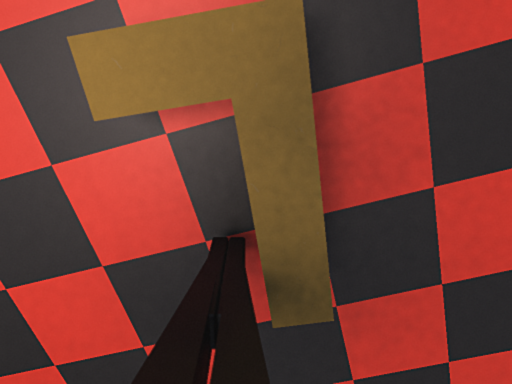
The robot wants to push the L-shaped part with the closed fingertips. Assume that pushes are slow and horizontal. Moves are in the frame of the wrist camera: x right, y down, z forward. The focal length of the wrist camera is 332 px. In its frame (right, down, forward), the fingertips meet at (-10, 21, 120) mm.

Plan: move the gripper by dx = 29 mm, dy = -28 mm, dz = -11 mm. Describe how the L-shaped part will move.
It slides, and turns counterclockwise by about 35° (seen from above).
